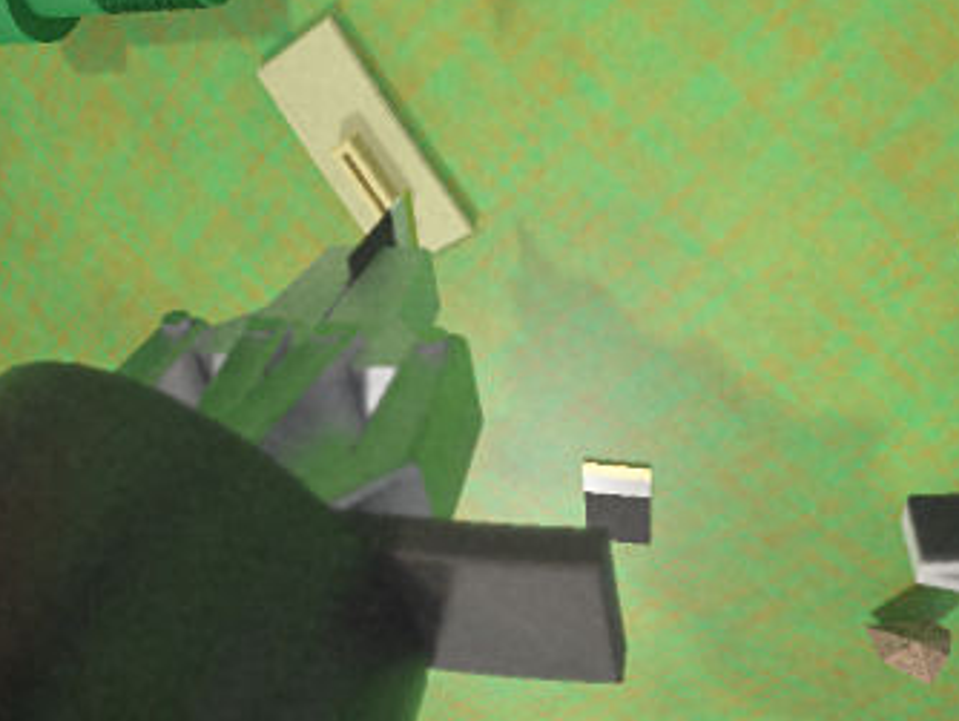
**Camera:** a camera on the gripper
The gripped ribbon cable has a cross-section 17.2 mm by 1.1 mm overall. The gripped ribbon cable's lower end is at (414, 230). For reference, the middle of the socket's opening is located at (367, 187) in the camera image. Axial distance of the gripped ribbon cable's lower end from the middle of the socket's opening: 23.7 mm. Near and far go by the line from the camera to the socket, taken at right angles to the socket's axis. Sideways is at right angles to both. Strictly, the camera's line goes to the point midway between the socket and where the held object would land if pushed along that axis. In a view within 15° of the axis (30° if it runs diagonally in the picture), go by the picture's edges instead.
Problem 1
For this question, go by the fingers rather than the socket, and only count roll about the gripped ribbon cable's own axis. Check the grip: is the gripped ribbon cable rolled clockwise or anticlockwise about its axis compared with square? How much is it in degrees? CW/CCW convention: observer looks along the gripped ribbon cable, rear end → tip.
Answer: 0.0°

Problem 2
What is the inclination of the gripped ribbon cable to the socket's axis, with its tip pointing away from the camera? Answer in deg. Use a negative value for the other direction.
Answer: 2.0

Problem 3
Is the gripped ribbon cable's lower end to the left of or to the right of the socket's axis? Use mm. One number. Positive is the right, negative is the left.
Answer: 12.7

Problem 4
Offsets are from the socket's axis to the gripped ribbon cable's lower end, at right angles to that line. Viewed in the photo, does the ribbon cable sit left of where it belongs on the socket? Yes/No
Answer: No
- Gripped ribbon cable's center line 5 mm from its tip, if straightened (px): (405, 242)

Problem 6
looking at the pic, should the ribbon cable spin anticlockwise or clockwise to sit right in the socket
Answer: anticlockwise

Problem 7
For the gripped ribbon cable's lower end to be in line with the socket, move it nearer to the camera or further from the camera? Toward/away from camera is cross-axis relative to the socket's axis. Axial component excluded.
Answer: Further
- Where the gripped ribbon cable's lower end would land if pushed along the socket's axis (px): (452, 180)
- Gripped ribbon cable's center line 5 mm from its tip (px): (405, 242)
